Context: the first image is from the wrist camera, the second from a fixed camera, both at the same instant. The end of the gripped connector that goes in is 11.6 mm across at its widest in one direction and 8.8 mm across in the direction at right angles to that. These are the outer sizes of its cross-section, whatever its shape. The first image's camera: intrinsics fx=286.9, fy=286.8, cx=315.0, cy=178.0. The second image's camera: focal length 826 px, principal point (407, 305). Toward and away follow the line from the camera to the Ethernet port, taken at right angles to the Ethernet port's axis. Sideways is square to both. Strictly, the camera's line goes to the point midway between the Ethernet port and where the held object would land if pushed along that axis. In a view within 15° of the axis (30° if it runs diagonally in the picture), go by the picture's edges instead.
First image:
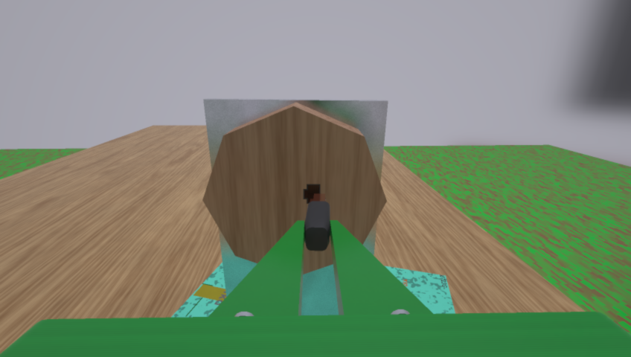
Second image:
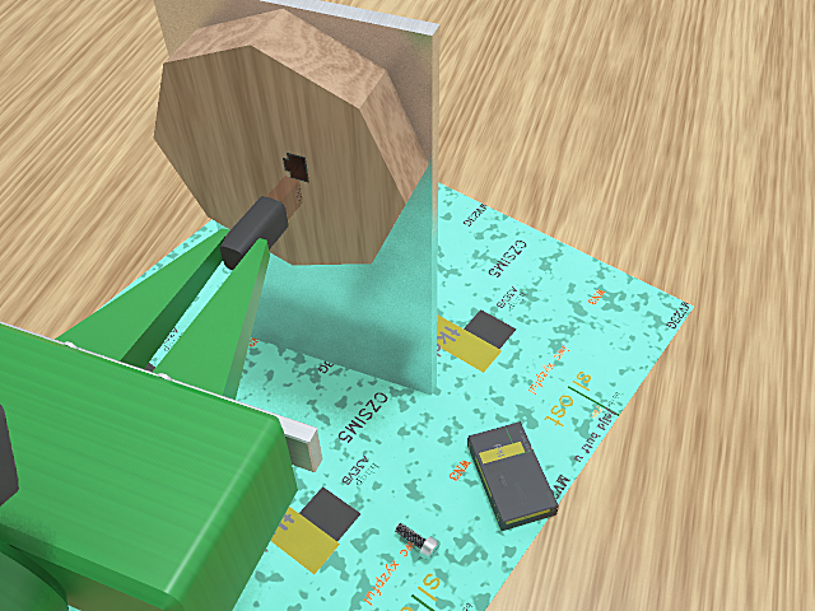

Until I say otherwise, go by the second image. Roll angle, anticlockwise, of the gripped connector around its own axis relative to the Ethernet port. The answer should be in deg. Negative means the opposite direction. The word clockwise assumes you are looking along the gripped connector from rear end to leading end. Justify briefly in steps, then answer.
Across its leading end, its midline runs from (284, 186) to (303, 191)
Matched to the Ethernet port, that would run from (284, 186) to (303, 192)
So it's rolled about 1° anticlockwise
=> 1
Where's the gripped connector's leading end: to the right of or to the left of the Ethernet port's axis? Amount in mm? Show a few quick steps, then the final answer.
Leading end at (294, 189), Ethernet port at (297, 167)
Gap along the axis ≈ 11.0 mm
Pushed straight in, it lands at (306, 171)
Its miss has a component of 9.3 px to the right
Scale that way ≈ 2.51 px/mm
Offset = 9.3 / 2.51 = 3.7 mm
=> 3.7 mm right
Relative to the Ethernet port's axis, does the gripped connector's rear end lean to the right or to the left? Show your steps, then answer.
Leading end at (294, 189)
30 mm back along its center line: (253, 236)
If it were straight, that would be at (258, 239)
The difference has a component of 5.9 px to the left
At about 2.71 px/mm, that's 5.9 / 2.71 = 2.2 mm
Its rear end leans asin(2.2 / 30) = 4° that way, so its leading end points to the right
=> left
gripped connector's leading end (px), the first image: (319, 202)
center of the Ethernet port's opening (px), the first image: (313, 194)
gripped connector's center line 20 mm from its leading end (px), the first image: (318, 216)
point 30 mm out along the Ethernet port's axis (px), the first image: (313, 215)
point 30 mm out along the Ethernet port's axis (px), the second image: (262, 216)
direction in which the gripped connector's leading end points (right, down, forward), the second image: [0.42, -0.67, 0.60]
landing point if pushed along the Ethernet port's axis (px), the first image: (319, 195)
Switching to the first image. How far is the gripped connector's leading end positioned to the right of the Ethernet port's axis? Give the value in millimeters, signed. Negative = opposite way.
3.7
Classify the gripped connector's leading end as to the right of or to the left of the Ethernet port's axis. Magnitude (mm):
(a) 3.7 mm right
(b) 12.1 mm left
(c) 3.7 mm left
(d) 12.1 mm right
a
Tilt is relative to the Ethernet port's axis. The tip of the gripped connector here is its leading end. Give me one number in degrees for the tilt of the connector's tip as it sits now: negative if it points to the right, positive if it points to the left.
-3°
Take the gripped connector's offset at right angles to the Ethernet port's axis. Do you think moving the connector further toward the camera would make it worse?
No
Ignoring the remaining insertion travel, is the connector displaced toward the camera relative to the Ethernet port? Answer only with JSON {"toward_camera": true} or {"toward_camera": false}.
{"toward_camera": false}
